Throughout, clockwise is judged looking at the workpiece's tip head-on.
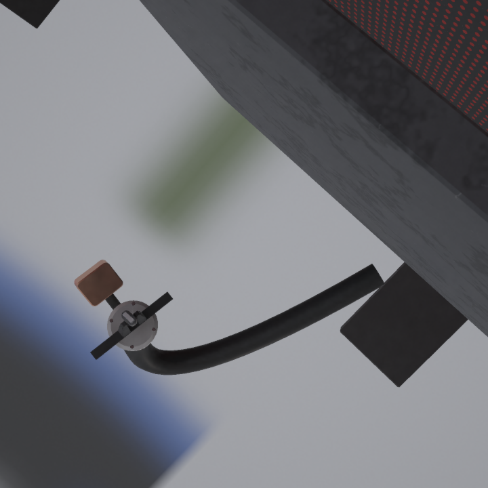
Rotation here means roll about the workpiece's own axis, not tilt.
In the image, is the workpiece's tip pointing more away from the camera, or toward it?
Toward
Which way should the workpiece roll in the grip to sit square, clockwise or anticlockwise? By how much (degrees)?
9° clockwise
